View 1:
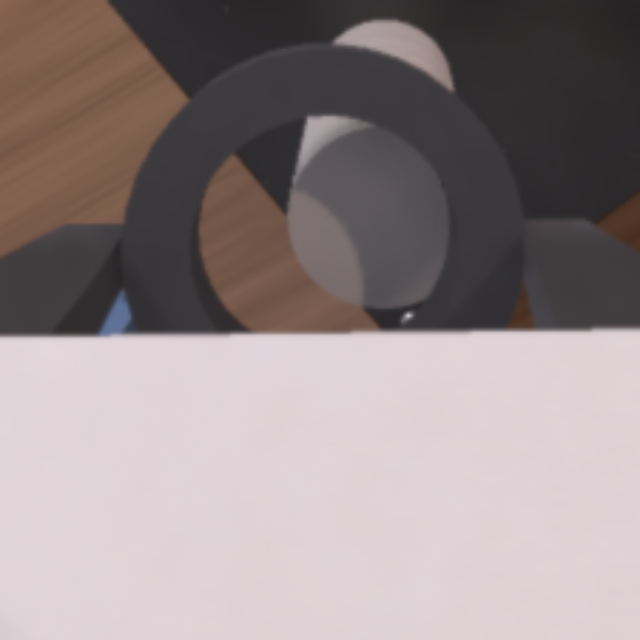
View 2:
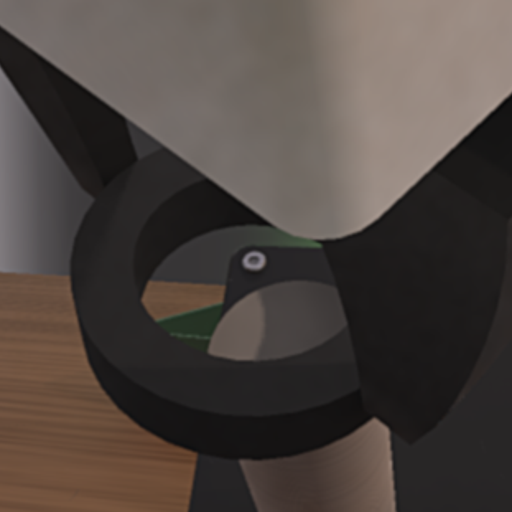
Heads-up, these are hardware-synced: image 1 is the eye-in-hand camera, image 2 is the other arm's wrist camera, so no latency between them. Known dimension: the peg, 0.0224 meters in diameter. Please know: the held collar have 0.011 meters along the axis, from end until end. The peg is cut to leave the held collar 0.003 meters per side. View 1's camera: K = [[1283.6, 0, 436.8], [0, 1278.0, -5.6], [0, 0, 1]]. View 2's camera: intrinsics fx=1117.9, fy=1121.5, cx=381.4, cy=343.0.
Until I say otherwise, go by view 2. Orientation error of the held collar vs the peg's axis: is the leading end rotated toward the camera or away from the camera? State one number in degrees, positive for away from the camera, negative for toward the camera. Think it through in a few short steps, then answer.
Leading end at (253, 312)
10 mm back along its center line: (253, 263)
If it were straight, that would be at (242, 268)
The difference has a component of 2.6 px away from the camera
At about 6.93 px/mm, that's 2.6 / 6.93 = 0.4 mm
Its tail end leans asin(0.4 / 10) = 2° that way, so its leading end points toward the camera
Final answer: -2
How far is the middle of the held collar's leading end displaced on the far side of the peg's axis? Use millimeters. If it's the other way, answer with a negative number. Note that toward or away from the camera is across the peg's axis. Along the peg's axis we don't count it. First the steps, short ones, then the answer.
View 2: leading end at (253, 312), peg at (294, 354)
View 1: leading end at (325, 229), peg at (383, 218)
Let g be the gap along the axis, d the offset away from view 2's camera, and s the offset to the right in view 2
s ≈ -3.7 mm
In view 2 it looks 6.4 mm out along the axis: 0.5 g + 0.87 d + 0.02 s = 6.4
In view 1 it looks 1.2 mm out along the axis: 0.33 g - 0.52 d - 0.79 s = 1.2
Solving: g = 3.4 mm, d = 5.5 mm
Final answer: 5.5
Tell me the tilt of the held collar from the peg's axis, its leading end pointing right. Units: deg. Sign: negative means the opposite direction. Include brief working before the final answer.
Leading end at (253, 312)
10 mm back along its center line: (253, 263)
If it were straight, that would be at (242, 268)
The difference has a component of 12.6 px right
At about 8.44 px/mm, that's 12.6 / 8.44 = 1.5 mm
Its tail end leans asin(1.5 / 10) = 9° that way, so its leading end points left
Final answer: -9
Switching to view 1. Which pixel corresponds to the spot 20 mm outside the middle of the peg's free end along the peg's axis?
(383, 285)
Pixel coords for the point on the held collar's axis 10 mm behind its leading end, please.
(326, 248)
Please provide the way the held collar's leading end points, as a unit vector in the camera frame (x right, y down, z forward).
[-0.09, -0.02, 1.00]
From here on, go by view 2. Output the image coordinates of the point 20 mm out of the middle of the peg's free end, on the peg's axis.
(275, 266)
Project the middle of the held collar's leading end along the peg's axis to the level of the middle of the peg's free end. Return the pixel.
(257, 325)
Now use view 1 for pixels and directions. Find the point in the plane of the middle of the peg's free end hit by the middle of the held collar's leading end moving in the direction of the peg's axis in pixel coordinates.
(326, 219)
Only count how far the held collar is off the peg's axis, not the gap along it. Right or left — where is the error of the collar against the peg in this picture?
Left
